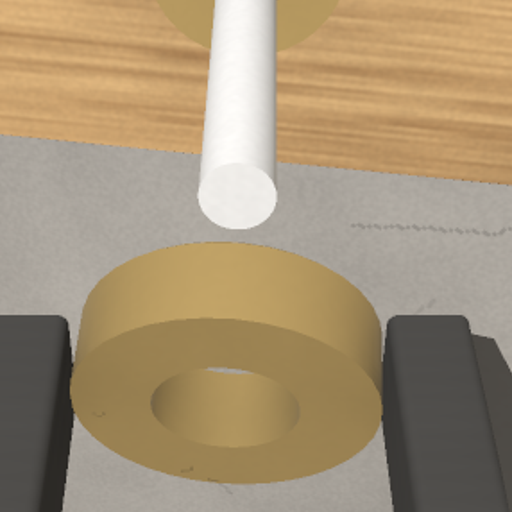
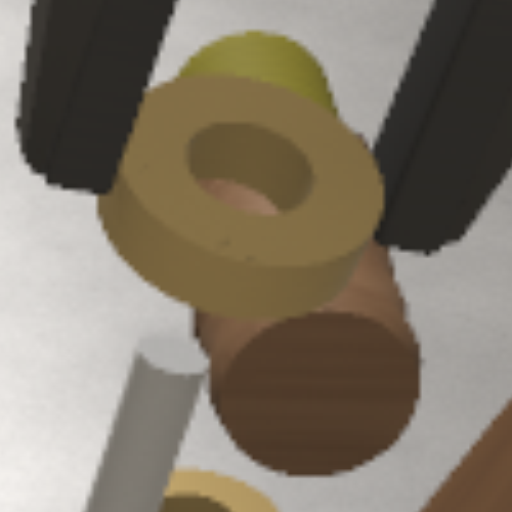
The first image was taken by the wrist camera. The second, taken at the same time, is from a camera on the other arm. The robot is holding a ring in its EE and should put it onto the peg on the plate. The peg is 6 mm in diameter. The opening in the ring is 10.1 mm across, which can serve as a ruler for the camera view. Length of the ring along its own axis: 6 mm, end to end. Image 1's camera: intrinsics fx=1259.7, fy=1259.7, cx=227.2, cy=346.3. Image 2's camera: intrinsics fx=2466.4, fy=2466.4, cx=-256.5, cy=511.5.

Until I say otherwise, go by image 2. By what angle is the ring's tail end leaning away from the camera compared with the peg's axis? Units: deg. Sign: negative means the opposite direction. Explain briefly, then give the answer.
If it were straight, the ring would be seen about 65° from end-on
It's seen about 49° from end-on
Its tail end leans 65 - 49 = 16° towards the camera, so its leading end points away from the camera
=> -16
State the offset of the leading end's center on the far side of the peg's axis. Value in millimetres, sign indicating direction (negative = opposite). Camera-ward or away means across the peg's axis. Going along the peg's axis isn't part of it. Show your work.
Image 2: leading end at (226, 224), peg at (173, 354)
Image 1: leading end at (231, 334), peg at (237, 196)
Let g be the gap along the axis, d the offset away from image 2's camera, and s the offset to the right in image 2
s ≈ 0.7 mm
In image 2 it looks 10.8 mm out along the axis: 0.88 g + 0.48 d = 10.8
In image 1 it looks 9.5 mm out along the axis: 0.54 g - 0.8 d + 0.25 s = 9.5
Solving: g = 13.6 mm, d = -2.5 mm
=> -2.5
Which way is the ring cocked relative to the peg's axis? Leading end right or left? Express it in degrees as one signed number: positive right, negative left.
-3
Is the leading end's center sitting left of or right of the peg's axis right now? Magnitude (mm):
Right, 0.7 mm
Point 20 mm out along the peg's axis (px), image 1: (230, 366)
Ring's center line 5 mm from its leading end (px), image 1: (226, 394)
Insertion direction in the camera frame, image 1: [0.03, -0.64, 0.77]
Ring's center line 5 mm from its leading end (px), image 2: (245, 178)
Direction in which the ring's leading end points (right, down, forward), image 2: [-0.14, 0.62, 0.77]
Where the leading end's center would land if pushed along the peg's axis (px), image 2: (177, 370)
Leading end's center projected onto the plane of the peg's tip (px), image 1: (236, 223)
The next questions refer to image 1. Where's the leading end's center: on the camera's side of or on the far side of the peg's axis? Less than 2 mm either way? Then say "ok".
Far side
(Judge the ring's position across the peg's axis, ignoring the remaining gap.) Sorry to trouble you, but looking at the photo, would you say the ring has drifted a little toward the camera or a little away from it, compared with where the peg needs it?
away
